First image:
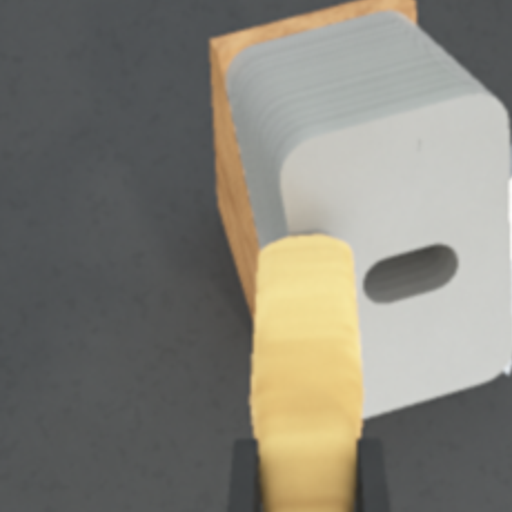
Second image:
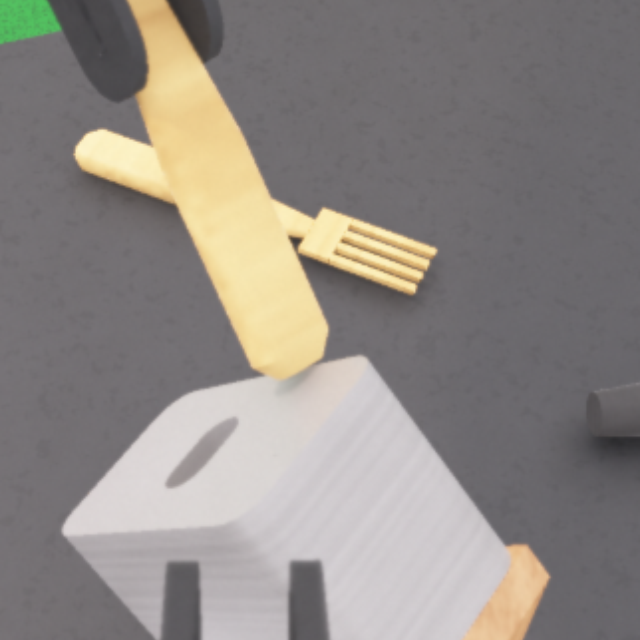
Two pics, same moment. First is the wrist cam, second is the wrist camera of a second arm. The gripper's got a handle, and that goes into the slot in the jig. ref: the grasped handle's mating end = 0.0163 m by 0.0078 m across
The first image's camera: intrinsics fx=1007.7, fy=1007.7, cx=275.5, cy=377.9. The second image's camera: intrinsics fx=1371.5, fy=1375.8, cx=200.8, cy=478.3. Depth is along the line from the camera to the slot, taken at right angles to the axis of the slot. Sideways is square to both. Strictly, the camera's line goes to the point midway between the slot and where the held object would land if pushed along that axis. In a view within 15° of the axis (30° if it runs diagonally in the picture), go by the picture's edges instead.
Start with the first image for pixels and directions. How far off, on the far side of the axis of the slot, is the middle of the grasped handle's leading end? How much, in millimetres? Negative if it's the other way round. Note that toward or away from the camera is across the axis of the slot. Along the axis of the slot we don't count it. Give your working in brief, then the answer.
The first image: leading end at x=305, y=247, slot at x=410, y=274
The second image: leading end at x=299, y=367, slot at x=202, y=452
Let g be the gap along the axis, d the offset away from the first image's camera, and s the offset to the right in the first image
s ≈ -13.6 mm
In the first image it looks -14.3 mm out along the axis: 0.61 g + 0.79 d + 0.05 s = -14.3
In the second image it looks 0.6 mm out along the axis: 0.95 g + 0.22 d - 0.24 s = 0.6
Solving: g = 1.4 mm, d = -18.4 mm
Answer: -18.4

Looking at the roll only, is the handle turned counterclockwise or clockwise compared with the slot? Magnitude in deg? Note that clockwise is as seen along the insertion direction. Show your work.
Across its leading end, its midline runs from x=277, y=249 to x=333, y=245
Matched to the slot, that would run from x=277, y=251 to x=333, y=243
So it's rolled about 4° clockwise
Answer: Clockwise, 4°

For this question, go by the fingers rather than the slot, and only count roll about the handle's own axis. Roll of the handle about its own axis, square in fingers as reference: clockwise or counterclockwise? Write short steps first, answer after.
Across its leading end, its midline runs from x=277, y=249 to x=333, y=245
Square in the fingers, that would run from x=277, y=247 to x=333, y=247
So it's rolled about 4° counterclockwise
Answer: Counterclockwise

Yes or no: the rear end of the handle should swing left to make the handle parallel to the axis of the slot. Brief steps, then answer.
Leading end at x=305, y=247
50 mm back along its center line: x=307, y=443
If it were straight, that would be at x=401, y=425
The difference has a component of 87.9 px left
At about 7.29 px/mm, that's 87.9 / 7.29 = 12.1 mm
Its rear end leans asin(12.1 / 50) = 14° that way, so its leading end points right
Answer: No
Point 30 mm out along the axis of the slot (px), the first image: x=474, y=368
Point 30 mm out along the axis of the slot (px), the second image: x=97, y=323
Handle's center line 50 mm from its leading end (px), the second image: x=178, y=101
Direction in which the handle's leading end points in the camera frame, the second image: [0.42, 0.88, 0.22]
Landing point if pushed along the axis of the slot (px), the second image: x=304, y=373
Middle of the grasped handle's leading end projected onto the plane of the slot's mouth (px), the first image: x=303, y=243

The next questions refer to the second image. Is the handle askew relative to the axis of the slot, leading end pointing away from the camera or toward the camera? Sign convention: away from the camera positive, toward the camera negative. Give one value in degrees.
-8

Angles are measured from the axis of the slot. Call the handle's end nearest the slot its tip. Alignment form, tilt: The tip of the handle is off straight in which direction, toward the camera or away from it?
The tip is off straight by 8° toward the camera.
